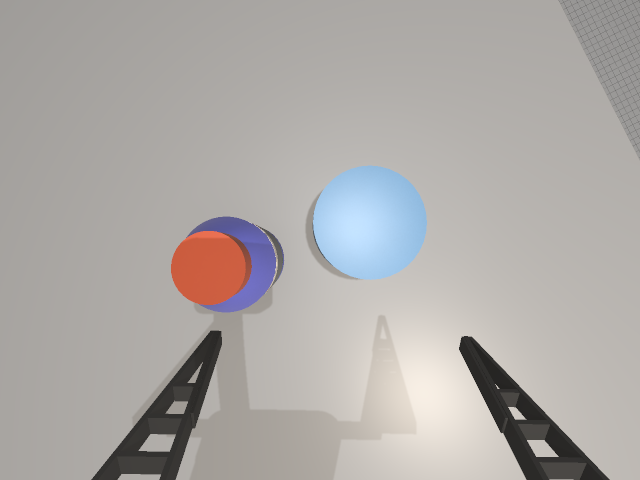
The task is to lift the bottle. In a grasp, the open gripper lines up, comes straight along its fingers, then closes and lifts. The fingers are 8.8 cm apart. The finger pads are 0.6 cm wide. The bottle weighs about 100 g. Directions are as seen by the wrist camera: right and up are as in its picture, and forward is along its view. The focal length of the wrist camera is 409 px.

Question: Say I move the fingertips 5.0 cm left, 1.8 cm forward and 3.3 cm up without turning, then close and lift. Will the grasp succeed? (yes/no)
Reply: yes

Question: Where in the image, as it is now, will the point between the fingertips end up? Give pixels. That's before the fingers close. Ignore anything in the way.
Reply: (218, 248)

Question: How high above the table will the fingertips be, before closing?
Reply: 9.7 cm
